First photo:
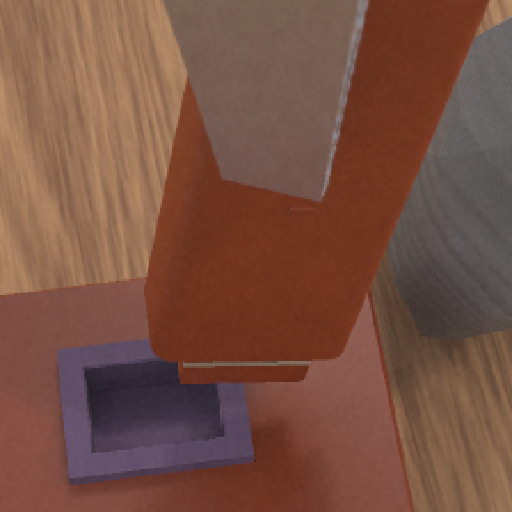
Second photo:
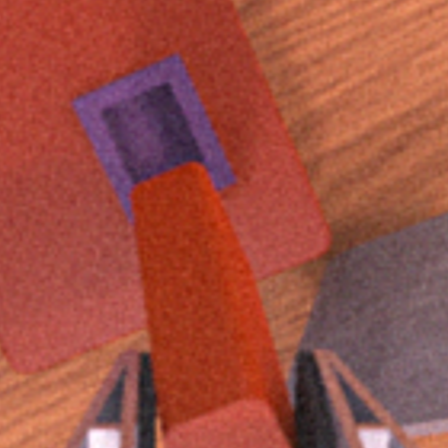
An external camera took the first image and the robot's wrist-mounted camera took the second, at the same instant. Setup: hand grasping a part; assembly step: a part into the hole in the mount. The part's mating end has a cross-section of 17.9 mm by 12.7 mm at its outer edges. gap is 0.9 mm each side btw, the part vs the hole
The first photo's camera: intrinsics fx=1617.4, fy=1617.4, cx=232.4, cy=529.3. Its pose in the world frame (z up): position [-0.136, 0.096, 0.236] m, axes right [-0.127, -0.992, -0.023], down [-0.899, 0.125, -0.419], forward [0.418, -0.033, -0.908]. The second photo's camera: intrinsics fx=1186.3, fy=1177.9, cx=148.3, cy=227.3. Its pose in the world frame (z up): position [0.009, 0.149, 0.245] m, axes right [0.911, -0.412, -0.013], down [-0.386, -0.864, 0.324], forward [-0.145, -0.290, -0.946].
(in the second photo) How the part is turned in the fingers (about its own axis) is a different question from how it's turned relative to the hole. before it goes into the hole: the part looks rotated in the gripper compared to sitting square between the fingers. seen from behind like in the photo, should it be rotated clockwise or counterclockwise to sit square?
clockwise
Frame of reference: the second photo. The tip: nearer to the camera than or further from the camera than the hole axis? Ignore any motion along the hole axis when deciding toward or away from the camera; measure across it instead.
Further
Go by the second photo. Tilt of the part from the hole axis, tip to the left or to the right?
Left
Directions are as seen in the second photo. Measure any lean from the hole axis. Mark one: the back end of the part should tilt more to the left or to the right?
left
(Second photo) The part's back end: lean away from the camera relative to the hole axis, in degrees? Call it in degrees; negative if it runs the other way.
10
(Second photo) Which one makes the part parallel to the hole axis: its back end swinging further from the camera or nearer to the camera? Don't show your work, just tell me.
Nearer
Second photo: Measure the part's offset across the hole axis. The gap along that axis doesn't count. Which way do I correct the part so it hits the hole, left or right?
left
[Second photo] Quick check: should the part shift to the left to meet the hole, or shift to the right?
It should shift to the left.
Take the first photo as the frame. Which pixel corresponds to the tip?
[235, 347]
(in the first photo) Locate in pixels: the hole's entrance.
[153, 401]
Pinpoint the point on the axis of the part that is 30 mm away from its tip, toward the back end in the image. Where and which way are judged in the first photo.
[274, 219]
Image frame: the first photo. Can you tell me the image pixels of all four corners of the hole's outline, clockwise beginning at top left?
[83, 368], [213, 352], [225, 435], [92, 452]
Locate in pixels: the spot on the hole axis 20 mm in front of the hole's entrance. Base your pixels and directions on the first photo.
[144, 330]
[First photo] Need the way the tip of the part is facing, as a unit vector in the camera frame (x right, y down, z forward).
[-0.16, 0.44, 0.88]
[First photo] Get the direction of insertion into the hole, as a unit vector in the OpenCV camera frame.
[0.02, 0.42, 0.91]
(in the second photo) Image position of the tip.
[188, 215]
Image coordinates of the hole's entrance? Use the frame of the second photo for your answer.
[154, 142]
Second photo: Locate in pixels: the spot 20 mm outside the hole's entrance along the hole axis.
[153, 171]
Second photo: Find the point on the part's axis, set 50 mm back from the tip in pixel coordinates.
[222, 372]
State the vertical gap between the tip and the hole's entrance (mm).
10.8 mm
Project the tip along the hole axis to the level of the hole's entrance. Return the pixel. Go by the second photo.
[187, 197]
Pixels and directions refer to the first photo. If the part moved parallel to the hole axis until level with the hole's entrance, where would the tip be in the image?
[237, 384]
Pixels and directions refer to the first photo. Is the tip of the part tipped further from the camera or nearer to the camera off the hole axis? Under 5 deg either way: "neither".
neither
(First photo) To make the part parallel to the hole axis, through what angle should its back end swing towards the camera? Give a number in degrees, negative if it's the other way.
1
